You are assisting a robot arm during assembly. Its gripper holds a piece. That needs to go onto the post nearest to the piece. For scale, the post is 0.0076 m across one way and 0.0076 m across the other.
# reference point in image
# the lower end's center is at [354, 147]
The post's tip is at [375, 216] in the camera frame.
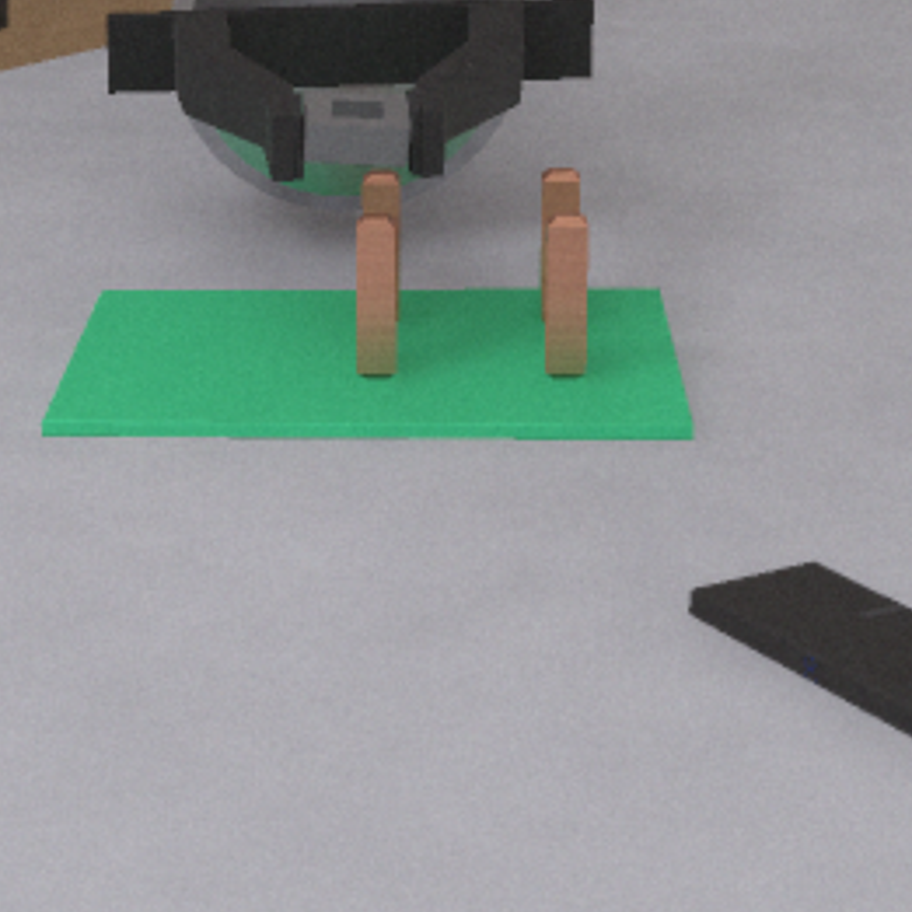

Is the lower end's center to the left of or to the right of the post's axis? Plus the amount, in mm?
4.1 mm left
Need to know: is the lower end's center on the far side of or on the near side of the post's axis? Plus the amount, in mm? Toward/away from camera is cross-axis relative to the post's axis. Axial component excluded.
Unclear from this view: somewhere between 1.0 mm to the near side and 11.0 mm to the far side. A closer look or another angle would help.
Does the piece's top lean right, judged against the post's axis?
Yes
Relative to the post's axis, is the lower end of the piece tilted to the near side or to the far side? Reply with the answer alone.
Far side
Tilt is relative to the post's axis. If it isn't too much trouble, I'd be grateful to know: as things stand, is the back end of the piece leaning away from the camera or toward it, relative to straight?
Toward
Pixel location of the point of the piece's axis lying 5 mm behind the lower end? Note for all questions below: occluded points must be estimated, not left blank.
[356, 123]
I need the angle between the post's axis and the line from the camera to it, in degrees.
75
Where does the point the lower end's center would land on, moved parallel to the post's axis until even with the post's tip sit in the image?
[355, 214]
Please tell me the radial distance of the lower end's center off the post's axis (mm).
4.4
